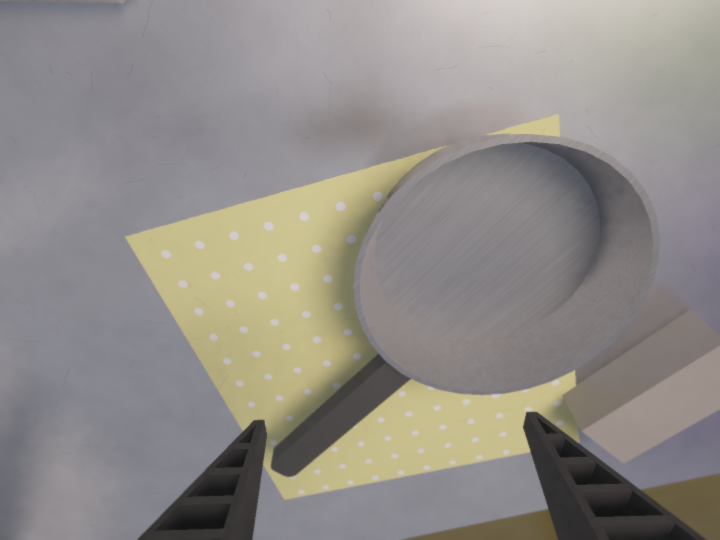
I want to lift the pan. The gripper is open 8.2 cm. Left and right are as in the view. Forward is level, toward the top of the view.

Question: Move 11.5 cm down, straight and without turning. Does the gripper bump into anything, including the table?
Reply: No
